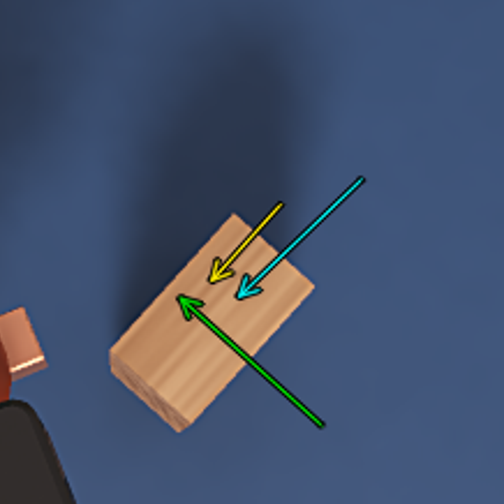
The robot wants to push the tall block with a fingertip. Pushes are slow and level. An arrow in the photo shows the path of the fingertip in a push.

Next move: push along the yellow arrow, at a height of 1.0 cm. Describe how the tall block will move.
It slides, and turns counterclockwise by about 10° (seen from above).
